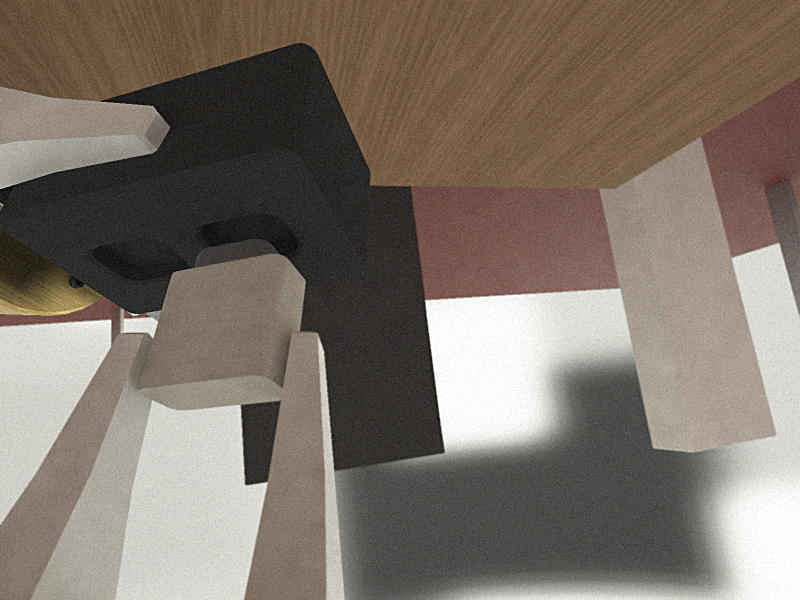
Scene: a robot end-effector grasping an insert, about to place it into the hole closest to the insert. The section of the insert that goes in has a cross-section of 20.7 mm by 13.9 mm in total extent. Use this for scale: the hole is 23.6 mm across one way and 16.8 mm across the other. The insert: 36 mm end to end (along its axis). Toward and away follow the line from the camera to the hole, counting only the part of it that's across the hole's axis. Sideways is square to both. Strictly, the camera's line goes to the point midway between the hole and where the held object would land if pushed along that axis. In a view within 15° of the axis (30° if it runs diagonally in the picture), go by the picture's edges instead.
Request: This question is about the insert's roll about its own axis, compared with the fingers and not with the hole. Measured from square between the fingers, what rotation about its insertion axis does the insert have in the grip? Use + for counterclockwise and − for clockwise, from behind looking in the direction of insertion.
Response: 15.5°

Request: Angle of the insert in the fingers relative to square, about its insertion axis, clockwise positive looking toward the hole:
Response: -15.5°

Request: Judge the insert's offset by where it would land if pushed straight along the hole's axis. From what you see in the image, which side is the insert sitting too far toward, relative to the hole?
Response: The left

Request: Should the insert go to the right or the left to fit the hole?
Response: It should go to the right.

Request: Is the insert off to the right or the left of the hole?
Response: It's off to the left.
